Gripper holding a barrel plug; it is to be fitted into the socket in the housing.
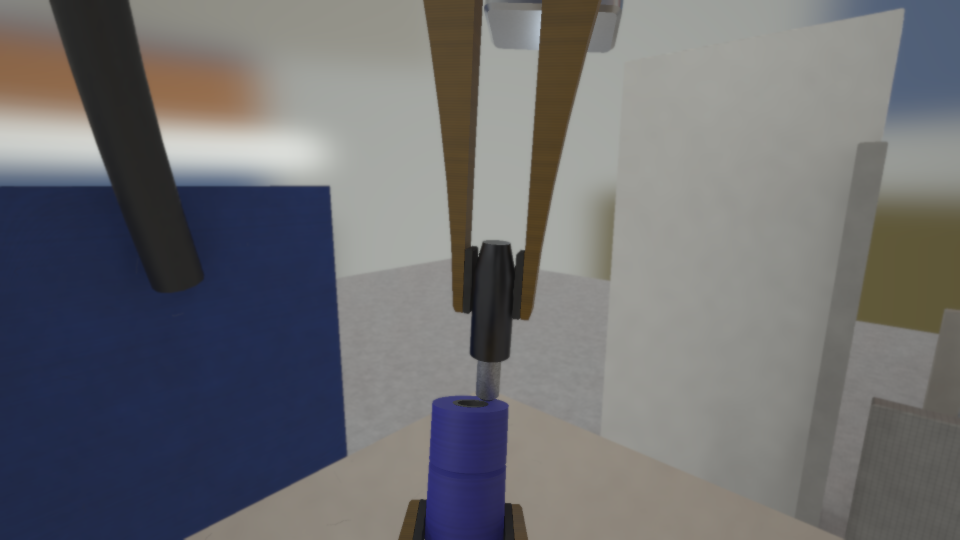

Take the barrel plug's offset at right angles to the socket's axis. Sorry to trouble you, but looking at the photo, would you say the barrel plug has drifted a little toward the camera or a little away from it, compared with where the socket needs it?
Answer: away
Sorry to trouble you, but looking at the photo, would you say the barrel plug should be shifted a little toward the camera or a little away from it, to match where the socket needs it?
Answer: toward
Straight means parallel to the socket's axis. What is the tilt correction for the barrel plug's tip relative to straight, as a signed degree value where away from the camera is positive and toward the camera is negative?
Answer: -18.6°
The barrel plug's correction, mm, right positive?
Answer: -4 mm
